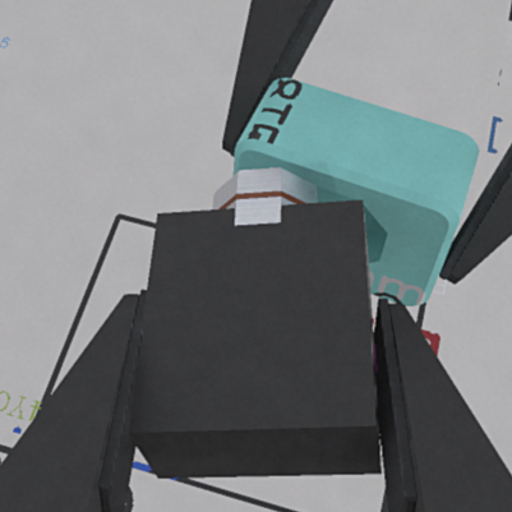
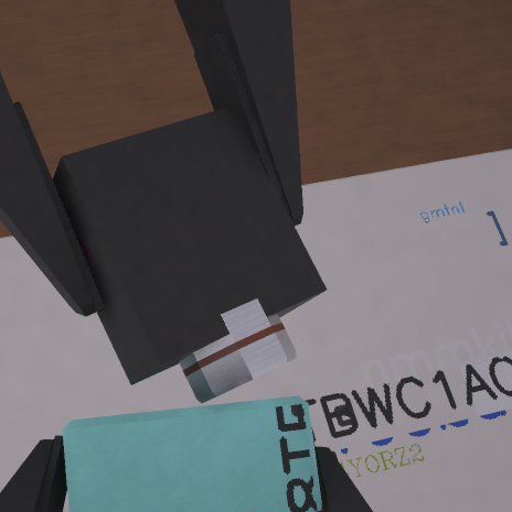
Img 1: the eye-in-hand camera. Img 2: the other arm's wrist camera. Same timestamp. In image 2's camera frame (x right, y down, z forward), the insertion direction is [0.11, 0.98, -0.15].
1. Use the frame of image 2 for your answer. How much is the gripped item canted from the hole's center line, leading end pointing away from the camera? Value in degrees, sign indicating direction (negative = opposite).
2
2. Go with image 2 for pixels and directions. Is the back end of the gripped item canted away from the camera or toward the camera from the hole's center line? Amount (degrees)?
2 deg toward
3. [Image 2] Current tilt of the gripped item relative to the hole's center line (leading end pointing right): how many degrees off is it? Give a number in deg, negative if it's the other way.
19
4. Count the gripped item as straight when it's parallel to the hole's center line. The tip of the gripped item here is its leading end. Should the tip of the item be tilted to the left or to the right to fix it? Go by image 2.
The tip should be tilted to the left.
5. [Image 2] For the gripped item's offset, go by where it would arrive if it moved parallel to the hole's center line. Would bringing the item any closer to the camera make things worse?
Yes
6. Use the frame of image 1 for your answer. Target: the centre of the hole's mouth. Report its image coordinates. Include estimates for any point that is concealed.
(329, 228)
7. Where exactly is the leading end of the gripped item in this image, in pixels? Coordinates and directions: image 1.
(267, 199)
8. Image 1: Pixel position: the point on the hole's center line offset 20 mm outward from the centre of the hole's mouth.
(286, 332)
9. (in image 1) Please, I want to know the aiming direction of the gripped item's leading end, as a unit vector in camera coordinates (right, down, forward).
[0.04, -0.76, 0.65]
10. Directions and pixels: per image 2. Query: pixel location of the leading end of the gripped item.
(249, 380)
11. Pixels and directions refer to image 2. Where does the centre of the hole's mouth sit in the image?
(180, 409)
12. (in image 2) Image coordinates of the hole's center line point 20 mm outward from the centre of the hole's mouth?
(167, 282)
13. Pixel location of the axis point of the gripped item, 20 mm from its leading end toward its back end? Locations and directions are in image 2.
(190, 262)
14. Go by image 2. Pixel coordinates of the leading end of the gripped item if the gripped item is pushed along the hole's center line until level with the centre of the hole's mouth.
(251, 401)
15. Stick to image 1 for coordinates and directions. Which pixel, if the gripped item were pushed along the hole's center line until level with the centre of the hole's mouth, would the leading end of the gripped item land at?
(274, 184)
